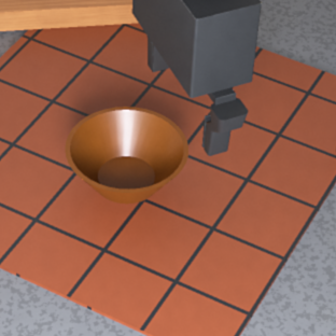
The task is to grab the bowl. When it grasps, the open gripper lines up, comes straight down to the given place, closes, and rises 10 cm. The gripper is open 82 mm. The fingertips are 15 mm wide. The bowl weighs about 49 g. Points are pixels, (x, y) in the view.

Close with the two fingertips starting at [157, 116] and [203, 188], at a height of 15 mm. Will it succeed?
No.
